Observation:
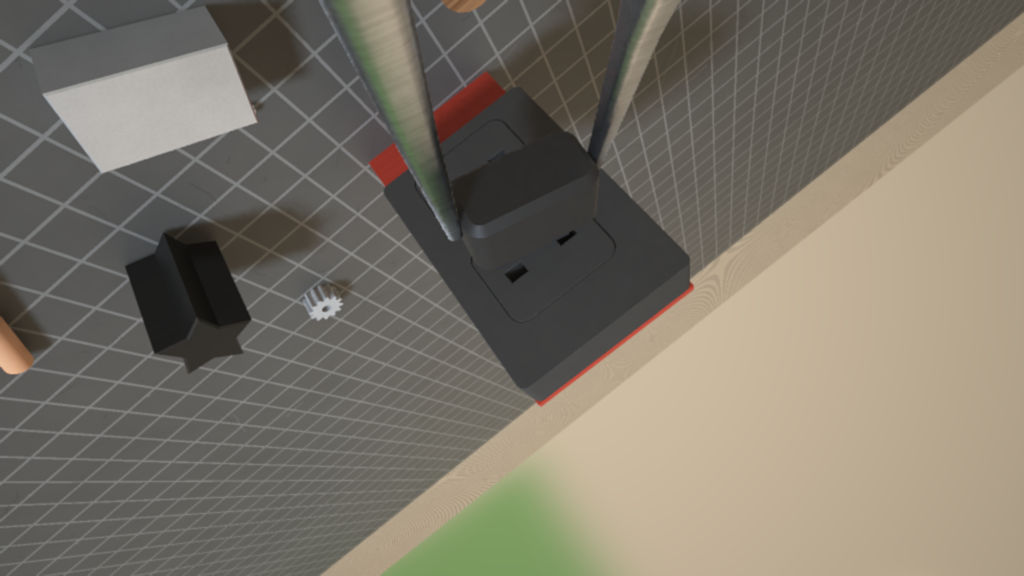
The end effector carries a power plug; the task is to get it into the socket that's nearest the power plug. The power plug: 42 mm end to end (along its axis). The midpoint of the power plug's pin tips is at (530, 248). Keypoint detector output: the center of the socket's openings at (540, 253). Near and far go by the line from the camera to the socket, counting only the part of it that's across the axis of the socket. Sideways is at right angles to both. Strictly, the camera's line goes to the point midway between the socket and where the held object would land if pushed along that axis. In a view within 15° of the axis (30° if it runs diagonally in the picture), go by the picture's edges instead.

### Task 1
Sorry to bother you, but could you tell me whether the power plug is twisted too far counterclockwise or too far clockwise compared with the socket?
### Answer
Clockwise

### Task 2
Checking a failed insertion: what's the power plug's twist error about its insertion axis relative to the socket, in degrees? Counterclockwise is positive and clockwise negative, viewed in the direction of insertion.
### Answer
-7°

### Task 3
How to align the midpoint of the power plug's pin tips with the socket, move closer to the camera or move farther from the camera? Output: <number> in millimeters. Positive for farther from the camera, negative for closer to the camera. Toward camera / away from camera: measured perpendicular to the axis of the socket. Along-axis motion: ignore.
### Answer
0.3

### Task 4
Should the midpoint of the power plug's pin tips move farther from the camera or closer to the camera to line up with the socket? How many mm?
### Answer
Farther, 0.3 mm

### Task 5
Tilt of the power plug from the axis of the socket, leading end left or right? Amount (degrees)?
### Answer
Left, 11 deg

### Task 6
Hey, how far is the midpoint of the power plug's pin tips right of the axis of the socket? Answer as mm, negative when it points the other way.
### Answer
-2.2

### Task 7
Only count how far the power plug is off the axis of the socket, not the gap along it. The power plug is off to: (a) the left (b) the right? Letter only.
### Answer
a
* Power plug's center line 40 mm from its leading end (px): (521, 180)
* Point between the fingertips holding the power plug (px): (524, 200)
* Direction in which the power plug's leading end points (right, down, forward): [0.10, 0.42, 0.90]
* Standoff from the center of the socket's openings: 7.6 mm
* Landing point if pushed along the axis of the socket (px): (535, 256)
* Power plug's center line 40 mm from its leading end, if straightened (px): (495, 191)
